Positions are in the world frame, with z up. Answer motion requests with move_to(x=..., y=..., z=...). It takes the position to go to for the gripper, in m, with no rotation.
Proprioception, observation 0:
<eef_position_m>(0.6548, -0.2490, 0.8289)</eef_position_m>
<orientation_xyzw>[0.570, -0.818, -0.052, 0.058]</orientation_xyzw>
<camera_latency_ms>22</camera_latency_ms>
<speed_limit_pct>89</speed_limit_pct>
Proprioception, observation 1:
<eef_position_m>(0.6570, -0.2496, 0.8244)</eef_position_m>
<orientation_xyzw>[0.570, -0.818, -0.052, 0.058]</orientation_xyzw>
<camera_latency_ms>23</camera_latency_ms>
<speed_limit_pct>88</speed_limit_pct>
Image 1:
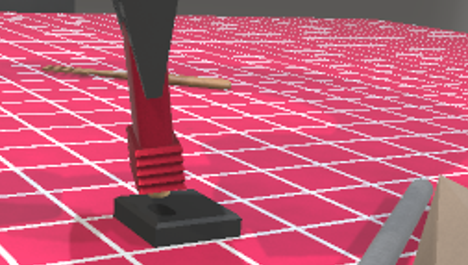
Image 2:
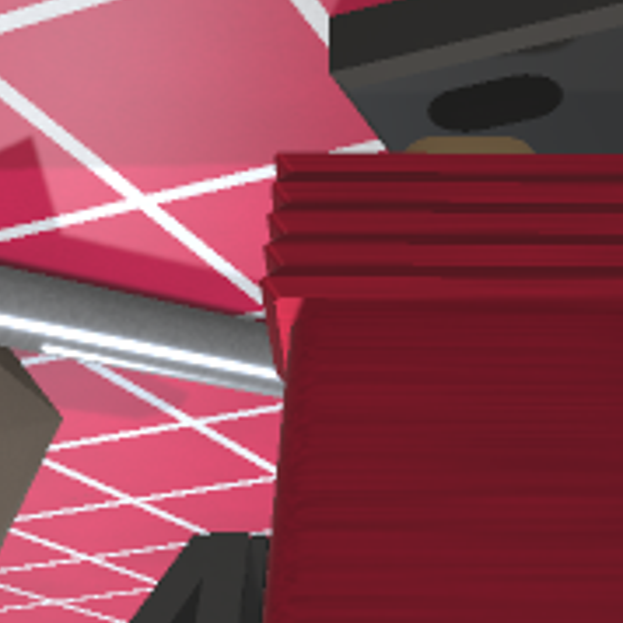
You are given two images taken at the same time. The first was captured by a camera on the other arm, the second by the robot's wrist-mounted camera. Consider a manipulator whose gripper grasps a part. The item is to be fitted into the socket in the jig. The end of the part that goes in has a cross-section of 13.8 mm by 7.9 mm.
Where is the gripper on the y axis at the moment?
-0.2496
